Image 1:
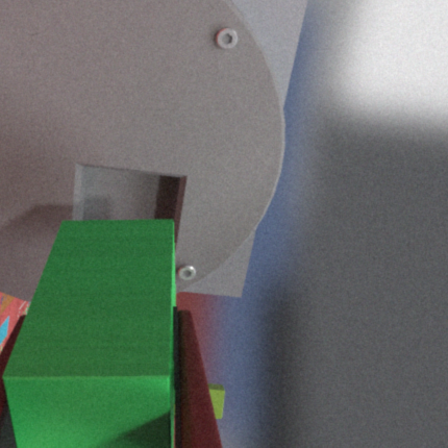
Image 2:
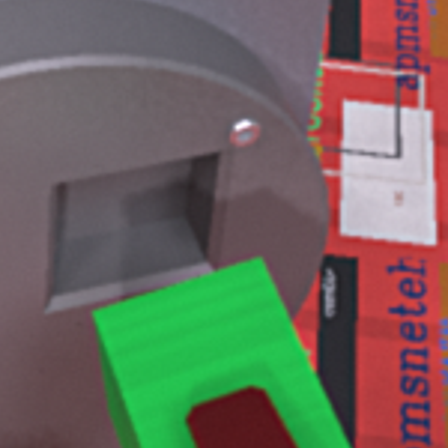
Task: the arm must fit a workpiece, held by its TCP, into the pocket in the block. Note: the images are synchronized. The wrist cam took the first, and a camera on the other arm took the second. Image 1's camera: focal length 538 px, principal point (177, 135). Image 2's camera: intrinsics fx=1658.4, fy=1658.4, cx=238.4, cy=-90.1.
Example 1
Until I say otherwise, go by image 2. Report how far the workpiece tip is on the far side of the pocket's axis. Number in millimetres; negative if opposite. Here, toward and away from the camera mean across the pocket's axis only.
-0.4
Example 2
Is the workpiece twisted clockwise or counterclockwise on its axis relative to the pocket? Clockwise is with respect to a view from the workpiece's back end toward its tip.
counterclockwise
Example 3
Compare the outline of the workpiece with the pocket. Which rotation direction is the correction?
Clockwise
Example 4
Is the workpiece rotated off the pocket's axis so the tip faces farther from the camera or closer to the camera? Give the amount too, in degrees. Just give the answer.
closer, 1 degree
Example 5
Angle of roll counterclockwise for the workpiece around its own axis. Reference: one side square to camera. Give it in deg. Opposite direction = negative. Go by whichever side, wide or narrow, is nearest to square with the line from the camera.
-9
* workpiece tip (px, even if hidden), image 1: (121, 264)
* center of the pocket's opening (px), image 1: (126, 217)
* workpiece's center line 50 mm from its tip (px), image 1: (96, 408)
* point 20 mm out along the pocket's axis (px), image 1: (121, 251)
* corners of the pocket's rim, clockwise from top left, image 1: (81, 168), (180, 180), (168, 261), (75, 251)
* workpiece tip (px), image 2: (182, 334)
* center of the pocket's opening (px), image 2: (138, 232)
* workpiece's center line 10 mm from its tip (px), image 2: (199, 377)
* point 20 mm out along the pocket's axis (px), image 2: (170, 309)
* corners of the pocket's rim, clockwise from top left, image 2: (60, 190), (224, 157), (209, 270), (55, 304)
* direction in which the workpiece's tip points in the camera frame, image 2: [-0.34, -0.61, 0.72]
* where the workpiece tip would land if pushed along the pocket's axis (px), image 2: (139, 230)
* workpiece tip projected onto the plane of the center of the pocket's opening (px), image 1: (127, 217)
